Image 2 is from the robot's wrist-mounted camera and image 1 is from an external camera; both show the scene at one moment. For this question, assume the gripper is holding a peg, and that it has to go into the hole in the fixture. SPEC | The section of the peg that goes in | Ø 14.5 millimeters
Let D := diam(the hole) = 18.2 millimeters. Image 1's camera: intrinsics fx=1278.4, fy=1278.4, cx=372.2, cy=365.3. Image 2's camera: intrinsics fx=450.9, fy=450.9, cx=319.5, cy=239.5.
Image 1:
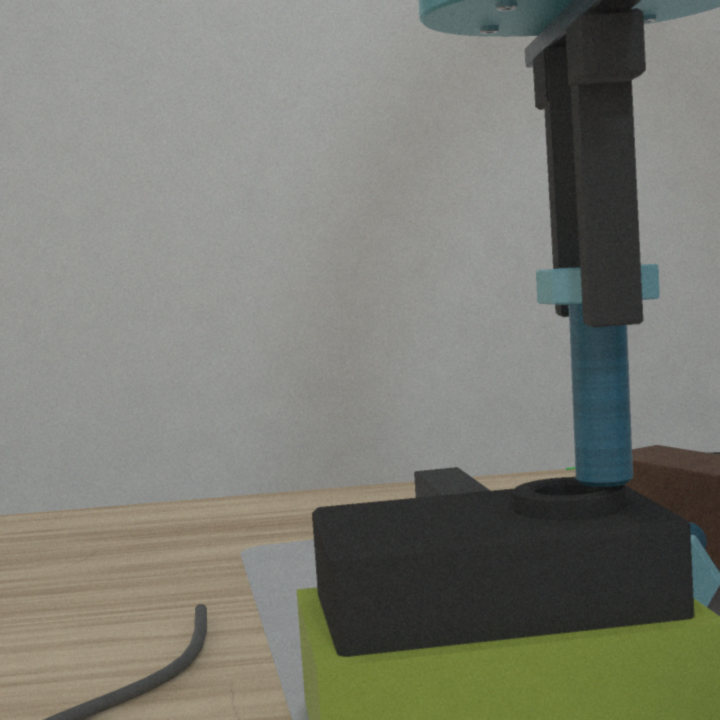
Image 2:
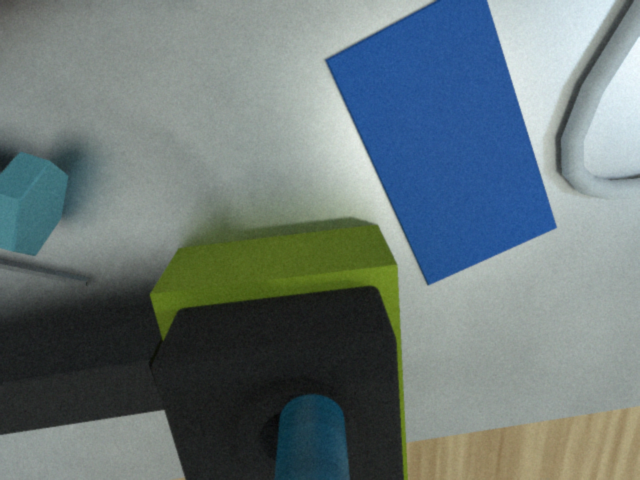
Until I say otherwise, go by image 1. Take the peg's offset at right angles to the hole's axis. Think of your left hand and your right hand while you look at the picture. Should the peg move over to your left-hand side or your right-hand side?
It should move over to the left-hand side.
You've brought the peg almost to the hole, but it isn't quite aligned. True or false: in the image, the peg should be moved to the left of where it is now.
True
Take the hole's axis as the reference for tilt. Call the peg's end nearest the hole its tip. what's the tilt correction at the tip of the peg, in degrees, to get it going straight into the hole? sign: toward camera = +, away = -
-2°
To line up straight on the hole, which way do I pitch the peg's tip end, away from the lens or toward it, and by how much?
Away from the lens, 2°
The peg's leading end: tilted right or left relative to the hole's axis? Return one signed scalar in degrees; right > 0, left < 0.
-1
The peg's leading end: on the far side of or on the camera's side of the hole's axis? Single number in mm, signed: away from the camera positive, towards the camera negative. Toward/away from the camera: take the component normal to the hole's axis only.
-2
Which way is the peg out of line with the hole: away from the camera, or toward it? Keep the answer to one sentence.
It is out of line toward the camera.
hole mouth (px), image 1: [568, 487]
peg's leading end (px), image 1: [604, 482]
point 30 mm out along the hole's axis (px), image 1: [562, 372]
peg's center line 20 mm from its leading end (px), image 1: [601, 405]
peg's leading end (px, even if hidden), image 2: [311, 416]
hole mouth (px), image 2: [297, 441]
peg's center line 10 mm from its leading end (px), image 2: [312, 450]
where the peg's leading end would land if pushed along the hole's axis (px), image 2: [311, 412]
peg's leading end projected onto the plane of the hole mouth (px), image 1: [604, 487]
